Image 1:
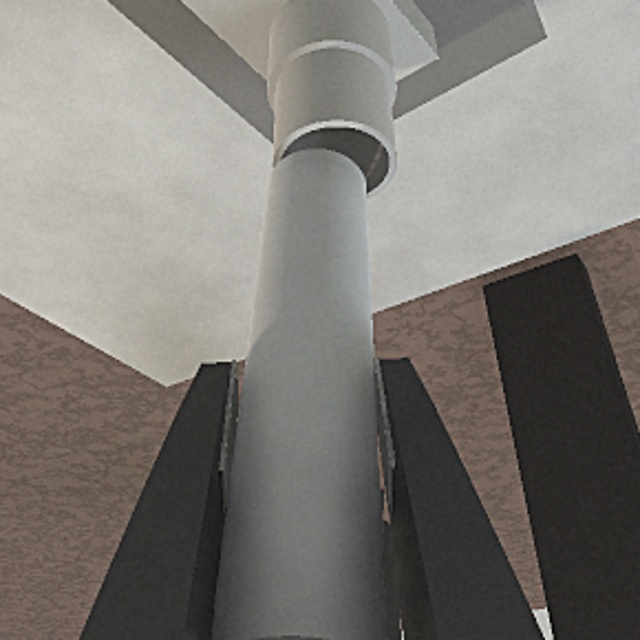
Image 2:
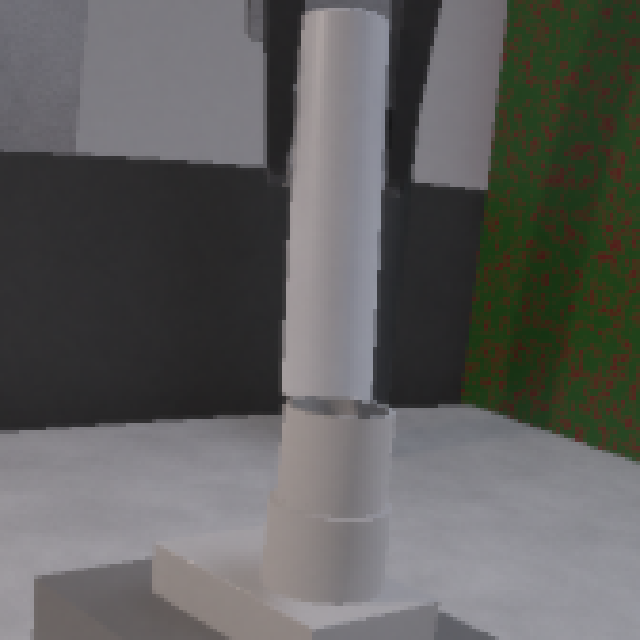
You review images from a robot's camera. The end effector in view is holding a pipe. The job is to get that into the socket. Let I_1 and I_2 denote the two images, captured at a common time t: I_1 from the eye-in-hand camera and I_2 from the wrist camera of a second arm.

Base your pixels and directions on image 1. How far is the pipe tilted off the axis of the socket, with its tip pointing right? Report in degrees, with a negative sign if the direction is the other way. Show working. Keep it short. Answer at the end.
Tip at (317, 188)
50 mm back along its center line: (309, 374)
If it were straight, that would be at (321, 402)
The difference has a component of 10.2 px left
At about 5.82 px/mm, that's 10.2 / 5.82 = 1.8 mm
Its rear end leans asin(1.8 / 50) = 2° that way, so its tip points right
Final answer: +2
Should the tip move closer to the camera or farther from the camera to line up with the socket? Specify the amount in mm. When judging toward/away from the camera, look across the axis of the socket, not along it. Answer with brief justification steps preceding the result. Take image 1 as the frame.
Image 1: tip at (317, 188), socket at (335, 165)
Image 2: tip at (326, 396), socket at (340, 406)
Let g be the gap along the axis, d the offset away from image 1's camera, and s the offset to the right in image 1
s ≈ -4.2 mm
In image 1 it looks 4.9 mm out along the axis: 0.73 g + 0.68 d + 0.01 s = 4.9
In image 2 it looks 2.1 mm out along the axis: 0.98 g - 0.19 d + 0.02 s = 2.1
Solving: g = 3.0 mm, d = 4.0 mm
Final answer: closer, 4.0 mm
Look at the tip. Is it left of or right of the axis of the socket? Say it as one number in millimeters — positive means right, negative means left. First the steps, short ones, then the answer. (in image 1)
Tip at (317, 188), socket at (335, 165)
Gap along the axis ≈ 3.0 mm
Pushed straight in, it lands at (316, 178)
Its miss has a component of 18.8 px left
Scale that way ≈ 4.48 px/mm
Offset = 18.8 / 4.48 = 4.2 mm
Final answer: -4.2
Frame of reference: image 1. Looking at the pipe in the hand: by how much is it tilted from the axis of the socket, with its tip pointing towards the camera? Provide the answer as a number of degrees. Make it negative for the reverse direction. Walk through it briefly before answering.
If it were straight, the pipe would be seen about 49° from end-on
It's seen about 39° from end-on
Its rear end leans 49 - 39 = 10° closer to the camera, so its tip points farther from the camera
Final answer: -10
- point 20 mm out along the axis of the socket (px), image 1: (338, 237)
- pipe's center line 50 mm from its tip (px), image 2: (336, 192)
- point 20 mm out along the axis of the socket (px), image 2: (349, 327)
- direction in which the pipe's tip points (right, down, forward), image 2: [-0.05, 0.98, 0.18]
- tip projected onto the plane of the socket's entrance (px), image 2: (325, 408)
